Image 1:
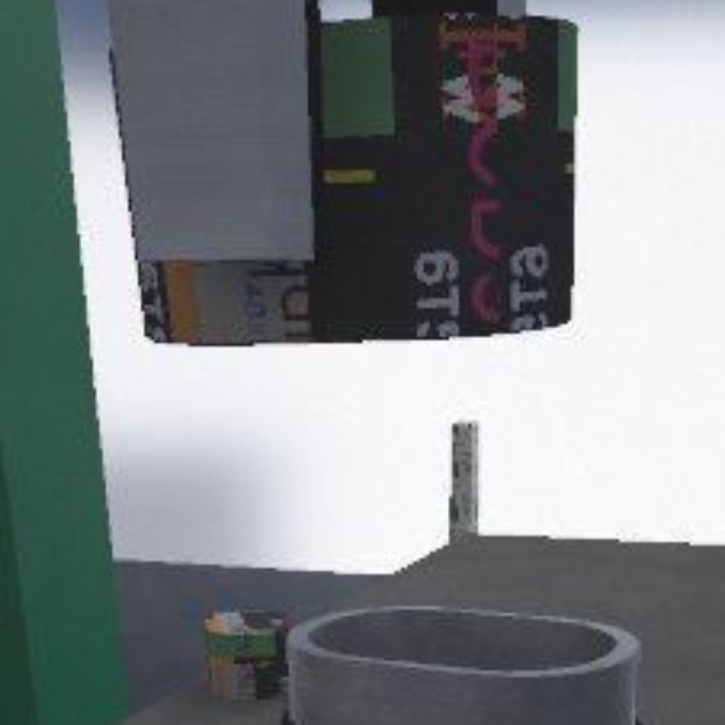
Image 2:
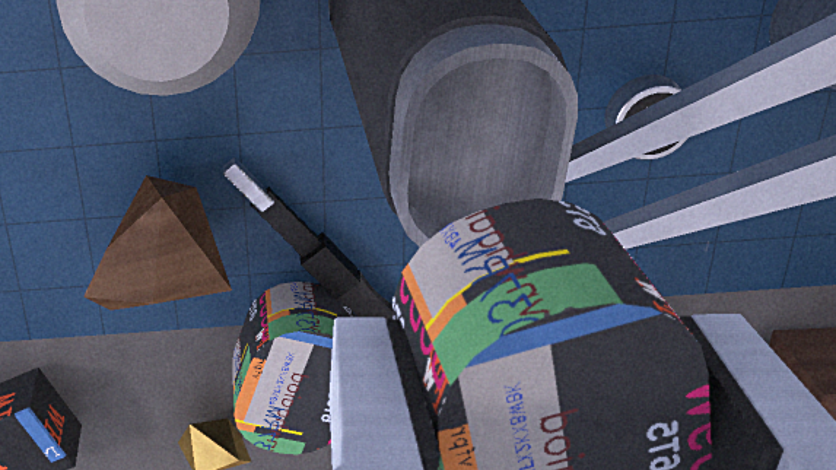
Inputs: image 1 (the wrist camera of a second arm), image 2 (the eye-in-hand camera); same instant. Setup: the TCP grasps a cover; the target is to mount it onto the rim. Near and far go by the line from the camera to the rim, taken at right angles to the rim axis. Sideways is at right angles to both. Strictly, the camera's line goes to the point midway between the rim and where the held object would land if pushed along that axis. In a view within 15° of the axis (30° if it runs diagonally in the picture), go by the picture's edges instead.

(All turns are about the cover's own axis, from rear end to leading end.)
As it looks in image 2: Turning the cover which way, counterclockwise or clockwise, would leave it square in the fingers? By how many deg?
clockwise, 16 deg
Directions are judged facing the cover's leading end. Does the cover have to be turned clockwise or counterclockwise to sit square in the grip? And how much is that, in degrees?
counterclockwise, 16 deg
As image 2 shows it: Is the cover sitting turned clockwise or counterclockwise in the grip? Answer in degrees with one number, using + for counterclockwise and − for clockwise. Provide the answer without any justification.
16
